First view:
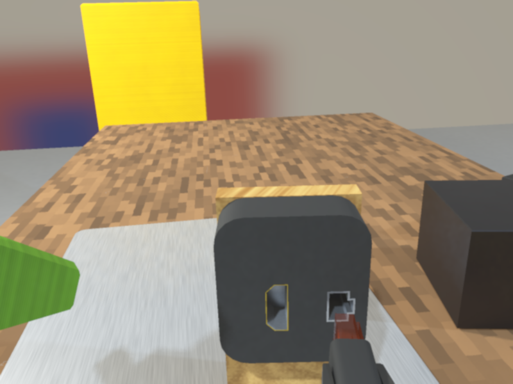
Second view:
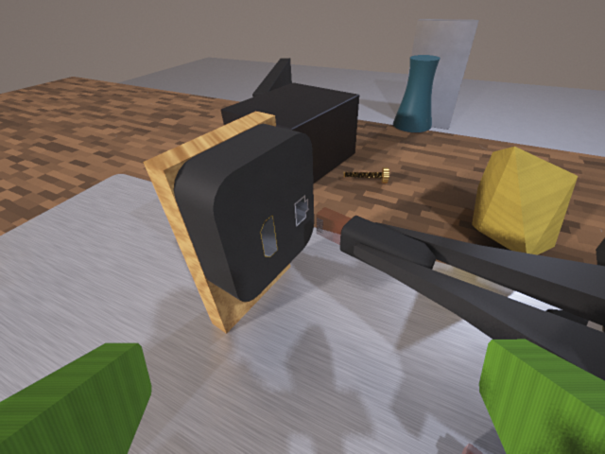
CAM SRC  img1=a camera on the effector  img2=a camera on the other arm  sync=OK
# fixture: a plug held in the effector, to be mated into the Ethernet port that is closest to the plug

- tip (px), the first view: (343, 326)
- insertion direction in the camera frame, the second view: [-0.83, -0.34, 0.45]

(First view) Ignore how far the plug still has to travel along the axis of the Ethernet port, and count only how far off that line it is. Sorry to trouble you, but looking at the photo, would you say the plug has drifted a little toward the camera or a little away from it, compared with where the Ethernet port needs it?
away

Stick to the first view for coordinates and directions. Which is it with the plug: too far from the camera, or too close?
Too far from the camera, 1 mm.
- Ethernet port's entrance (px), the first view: (338, 306)
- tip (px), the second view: (319, 220)
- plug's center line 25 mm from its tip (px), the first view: (353, 378)
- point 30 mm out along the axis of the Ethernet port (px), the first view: (354, 361)
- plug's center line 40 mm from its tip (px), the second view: (401, 257)
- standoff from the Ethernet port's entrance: 11 mm
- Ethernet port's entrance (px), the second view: (300, 211)
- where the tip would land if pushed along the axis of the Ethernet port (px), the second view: (300, 212)
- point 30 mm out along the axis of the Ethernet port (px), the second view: (357, 233)
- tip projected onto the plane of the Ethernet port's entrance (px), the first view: (338, 308)
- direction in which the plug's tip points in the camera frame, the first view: [0.05, -0.35, 0.93]

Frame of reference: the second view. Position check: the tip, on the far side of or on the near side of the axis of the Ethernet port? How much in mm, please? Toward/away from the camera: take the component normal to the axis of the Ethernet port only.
far side, 1 mm

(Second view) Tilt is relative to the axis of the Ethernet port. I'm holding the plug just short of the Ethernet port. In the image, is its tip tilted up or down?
Up
